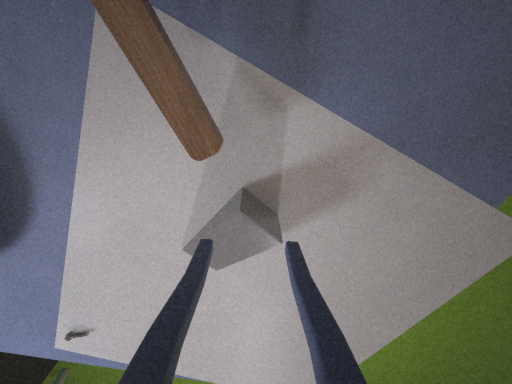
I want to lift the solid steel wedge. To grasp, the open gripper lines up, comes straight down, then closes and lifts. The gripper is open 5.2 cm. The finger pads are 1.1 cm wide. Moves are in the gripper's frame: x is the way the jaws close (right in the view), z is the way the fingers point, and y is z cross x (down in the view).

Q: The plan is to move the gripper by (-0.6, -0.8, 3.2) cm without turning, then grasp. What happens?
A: It slips out as the fingers close.
